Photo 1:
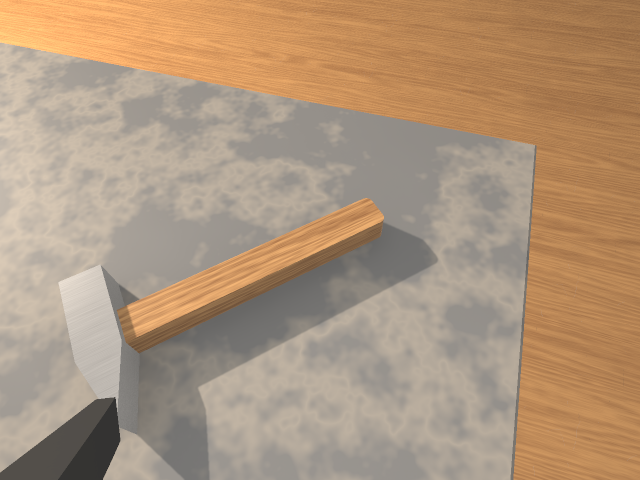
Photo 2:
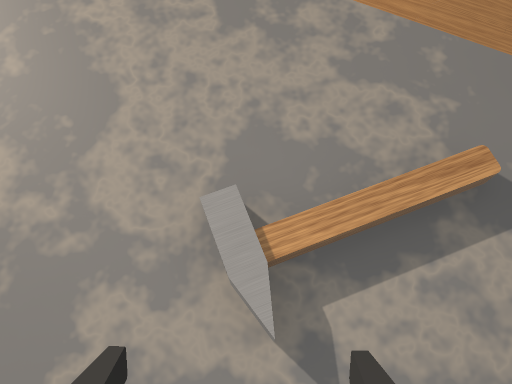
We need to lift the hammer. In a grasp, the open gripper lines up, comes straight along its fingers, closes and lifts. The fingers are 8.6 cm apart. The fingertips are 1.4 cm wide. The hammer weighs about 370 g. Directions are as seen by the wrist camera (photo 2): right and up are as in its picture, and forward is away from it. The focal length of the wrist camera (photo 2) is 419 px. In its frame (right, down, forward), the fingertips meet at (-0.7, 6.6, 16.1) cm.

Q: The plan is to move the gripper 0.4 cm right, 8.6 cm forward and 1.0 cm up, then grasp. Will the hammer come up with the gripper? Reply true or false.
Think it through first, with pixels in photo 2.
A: Open fingertips: (178, 284) and (323, 287)
Their height above the table: 1.5 cm
Way in: clear.
The fingers overlap it by 1.6 cm from their tips.
Width at the pads: 2.5 cm
Once gripped, the pads press on it about 15° from head-on.
Weight: about 370 g
Center of mass: (254, 245)
The pads can hold that.
Answer: true

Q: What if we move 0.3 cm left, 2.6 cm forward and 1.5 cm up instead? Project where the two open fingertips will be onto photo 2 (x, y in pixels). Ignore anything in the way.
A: (138, 303) and (331, 307)

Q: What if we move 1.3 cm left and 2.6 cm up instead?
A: (93, 294) and (316, 297)
